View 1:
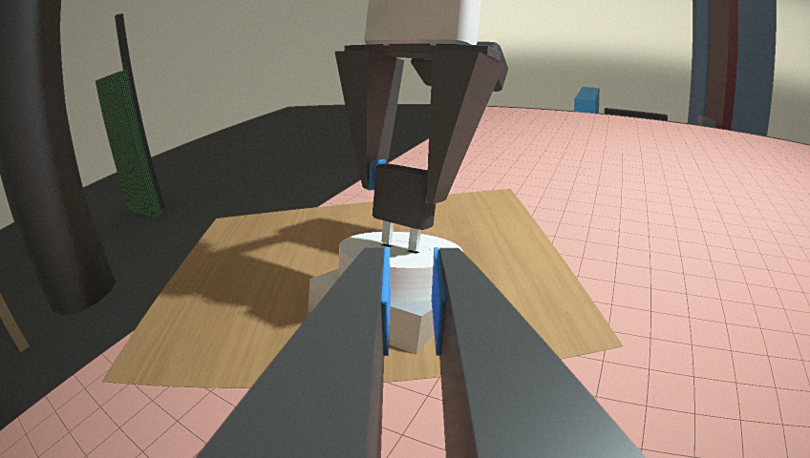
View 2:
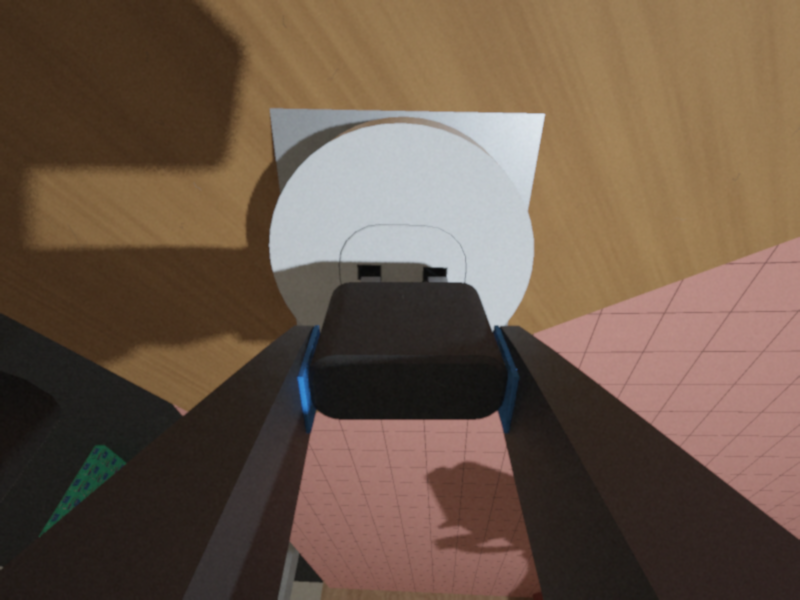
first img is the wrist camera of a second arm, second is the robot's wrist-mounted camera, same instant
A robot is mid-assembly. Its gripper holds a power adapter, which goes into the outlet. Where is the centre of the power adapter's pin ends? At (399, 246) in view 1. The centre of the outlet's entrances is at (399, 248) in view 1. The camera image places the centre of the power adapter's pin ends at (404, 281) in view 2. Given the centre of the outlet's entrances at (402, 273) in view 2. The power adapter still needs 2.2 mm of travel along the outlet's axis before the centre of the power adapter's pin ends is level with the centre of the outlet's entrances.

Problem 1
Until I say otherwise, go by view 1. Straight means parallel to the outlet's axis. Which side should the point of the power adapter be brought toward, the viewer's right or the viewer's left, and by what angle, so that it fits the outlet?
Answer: The viewer's right, 2°

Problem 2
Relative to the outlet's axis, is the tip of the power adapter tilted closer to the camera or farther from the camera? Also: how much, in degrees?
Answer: 2° farther

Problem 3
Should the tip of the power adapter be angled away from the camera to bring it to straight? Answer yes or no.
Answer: no

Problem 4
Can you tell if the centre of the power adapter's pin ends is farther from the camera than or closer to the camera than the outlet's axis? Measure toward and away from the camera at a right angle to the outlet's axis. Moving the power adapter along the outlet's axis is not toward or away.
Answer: closer
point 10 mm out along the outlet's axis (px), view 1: (400, 234)
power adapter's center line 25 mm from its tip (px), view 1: (403, 210)
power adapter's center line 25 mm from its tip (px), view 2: (405, 321)
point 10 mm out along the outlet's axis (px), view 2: (400, 287)
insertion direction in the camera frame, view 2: [0.05, -0.49, 0.87]
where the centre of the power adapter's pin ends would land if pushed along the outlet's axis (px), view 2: (404, 278)
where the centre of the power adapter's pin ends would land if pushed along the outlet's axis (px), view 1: (399, 249)

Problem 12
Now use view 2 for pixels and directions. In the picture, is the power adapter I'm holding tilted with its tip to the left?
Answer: Yes

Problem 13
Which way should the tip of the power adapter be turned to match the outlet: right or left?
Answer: Right
